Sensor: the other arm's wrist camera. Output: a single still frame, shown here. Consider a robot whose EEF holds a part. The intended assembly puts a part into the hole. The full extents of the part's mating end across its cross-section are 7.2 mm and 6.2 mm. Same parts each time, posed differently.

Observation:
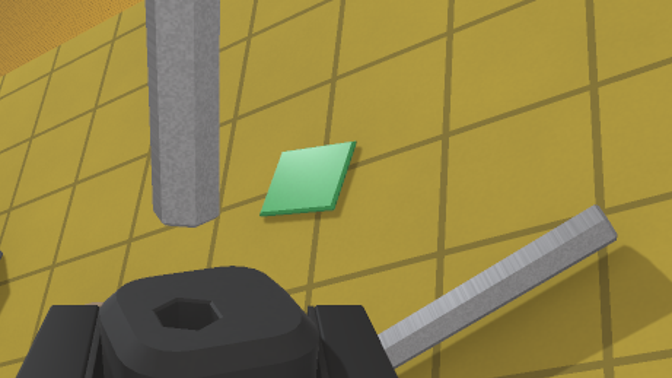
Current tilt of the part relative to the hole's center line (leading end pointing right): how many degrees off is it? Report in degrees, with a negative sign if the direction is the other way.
0
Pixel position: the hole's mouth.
(187,313)
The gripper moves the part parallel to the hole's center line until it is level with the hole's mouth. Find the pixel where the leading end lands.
(187,313)

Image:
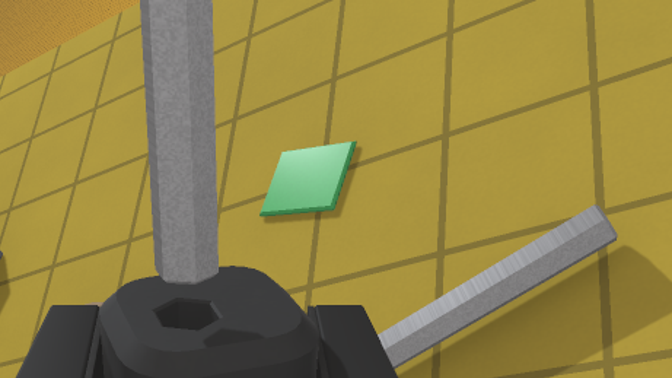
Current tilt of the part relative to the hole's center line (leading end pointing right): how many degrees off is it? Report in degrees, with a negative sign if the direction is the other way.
1
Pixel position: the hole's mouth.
(187,313)
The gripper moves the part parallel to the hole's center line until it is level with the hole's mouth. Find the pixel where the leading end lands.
(187,313)

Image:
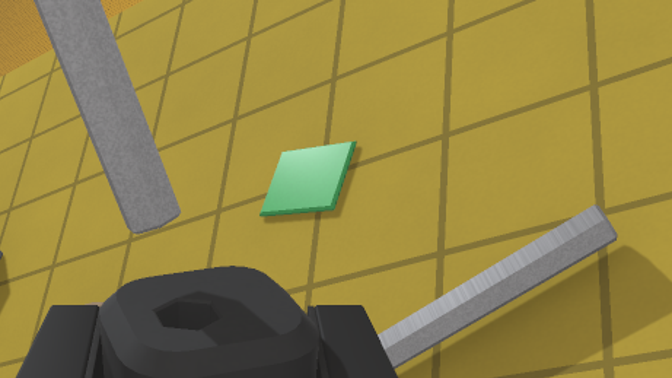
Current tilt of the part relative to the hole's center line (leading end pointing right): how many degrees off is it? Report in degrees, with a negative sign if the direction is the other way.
19
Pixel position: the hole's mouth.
(187,313)
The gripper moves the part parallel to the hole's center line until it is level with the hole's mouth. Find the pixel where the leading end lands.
(157,271)

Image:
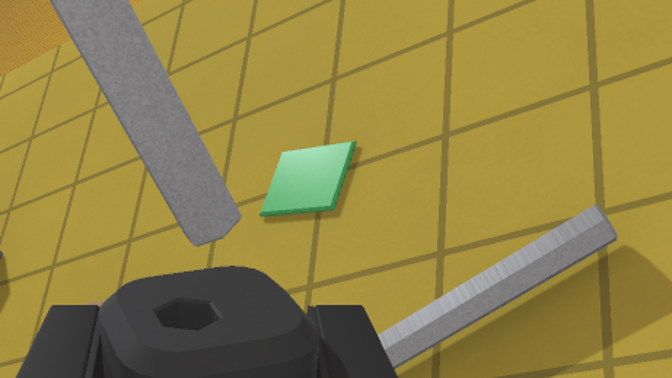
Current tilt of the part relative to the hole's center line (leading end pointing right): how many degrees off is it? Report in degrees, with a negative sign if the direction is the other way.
26
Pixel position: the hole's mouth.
(187,313)
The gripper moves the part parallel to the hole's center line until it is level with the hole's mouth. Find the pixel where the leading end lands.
(214,297)

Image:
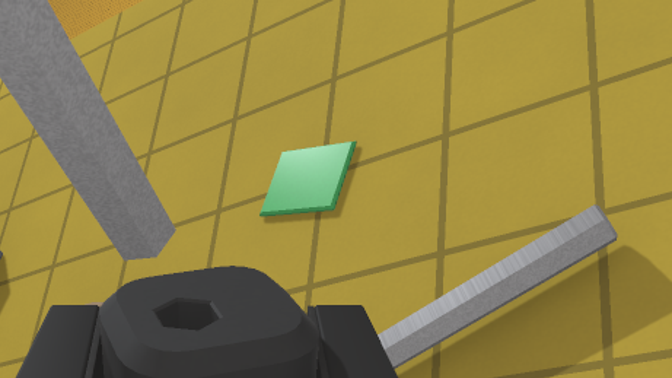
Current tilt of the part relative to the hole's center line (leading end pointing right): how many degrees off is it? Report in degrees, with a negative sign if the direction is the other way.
18
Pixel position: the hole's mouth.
(187,313)
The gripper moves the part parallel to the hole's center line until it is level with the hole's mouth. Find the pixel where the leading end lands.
(149,323)

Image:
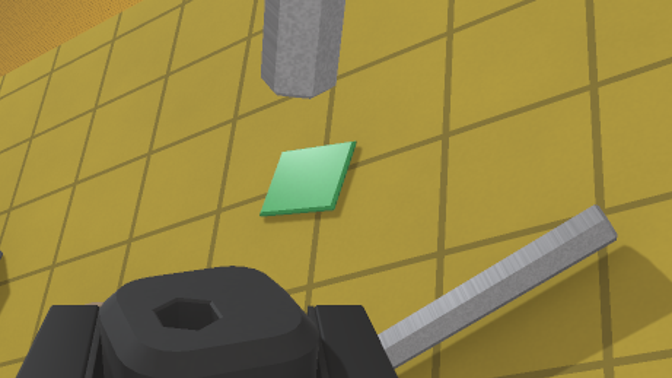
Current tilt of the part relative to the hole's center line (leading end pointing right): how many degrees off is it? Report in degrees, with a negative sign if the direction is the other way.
-1
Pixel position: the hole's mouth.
(187,313)
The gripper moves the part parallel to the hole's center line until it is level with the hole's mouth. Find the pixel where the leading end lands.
(286,326)

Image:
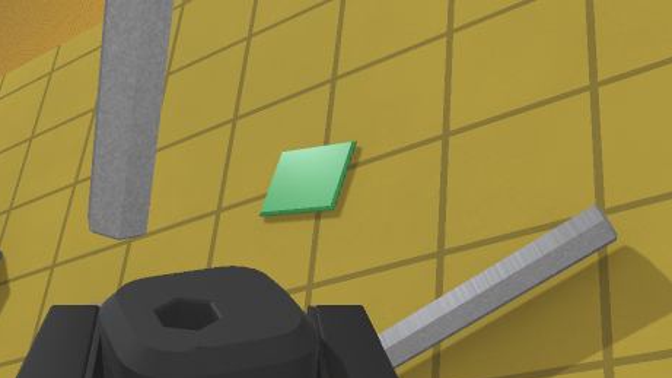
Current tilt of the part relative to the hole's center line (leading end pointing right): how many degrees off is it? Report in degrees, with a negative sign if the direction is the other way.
-8
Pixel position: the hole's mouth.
(187,313)
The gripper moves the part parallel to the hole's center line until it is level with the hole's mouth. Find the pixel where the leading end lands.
(120,301)

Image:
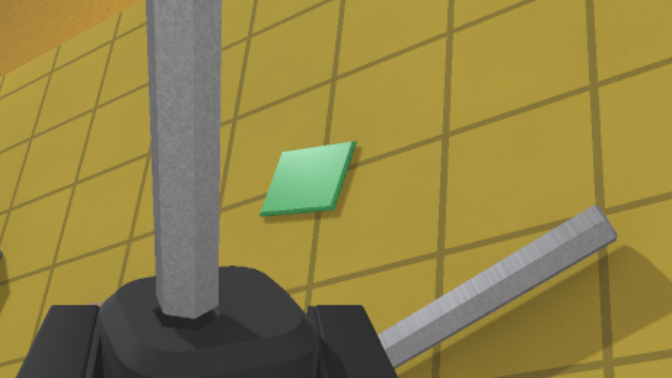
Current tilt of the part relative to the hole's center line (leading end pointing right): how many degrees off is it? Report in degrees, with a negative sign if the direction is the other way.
0
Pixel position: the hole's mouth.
(187,313)
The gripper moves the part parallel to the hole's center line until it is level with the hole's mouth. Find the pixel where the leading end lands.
(187,313)
